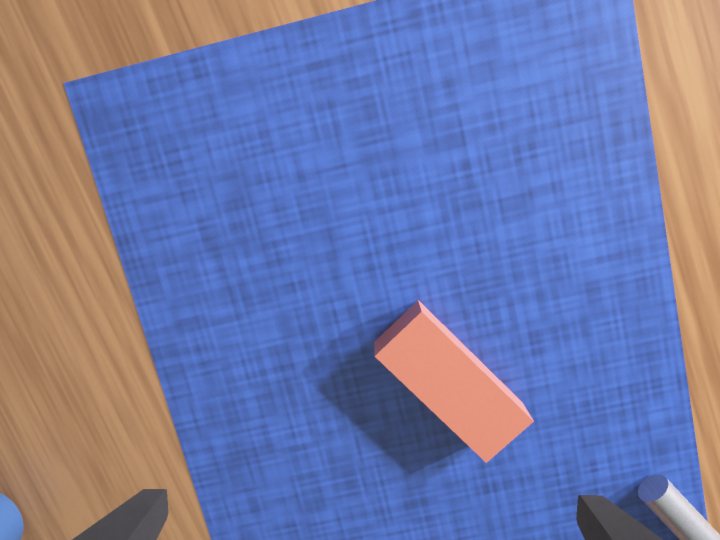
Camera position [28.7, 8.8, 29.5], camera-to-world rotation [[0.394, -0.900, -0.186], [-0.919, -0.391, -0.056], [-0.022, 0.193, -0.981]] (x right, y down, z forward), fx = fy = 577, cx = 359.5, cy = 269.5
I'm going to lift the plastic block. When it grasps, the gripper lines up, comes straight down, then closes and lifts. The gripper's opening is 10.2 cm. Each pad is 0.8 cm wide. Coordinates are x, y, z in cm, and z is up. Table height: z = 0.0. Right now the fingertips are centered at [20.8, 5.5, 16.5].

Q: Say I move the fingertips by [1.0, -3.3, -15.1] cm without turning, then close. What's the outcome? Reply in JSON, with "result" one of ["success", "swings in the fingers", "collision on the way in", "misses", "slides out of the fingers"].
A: {"result": "slides out of the fingers"}

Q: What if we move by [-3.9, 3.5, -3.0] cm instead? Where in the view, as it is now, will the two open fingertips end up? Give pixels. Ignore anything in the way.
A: [54, 506] and [381, 511]

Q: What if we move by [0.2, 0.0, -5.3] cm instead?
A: [223, 405] and [525, 408]

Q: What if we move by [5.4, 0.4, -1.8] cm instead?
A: [245, 285] and [635, 288]

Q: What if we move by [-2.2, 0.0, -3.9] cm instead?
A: [186, 488] and [502, 492]

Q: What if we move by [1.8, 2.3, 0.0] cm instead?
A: [105, 404] and [527, 409]

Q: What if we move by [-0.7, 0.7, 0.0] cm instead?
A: [133, 514] and [540, 520]

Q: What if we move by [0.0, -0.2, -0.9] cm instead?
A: [186, 483] and [571, 489]
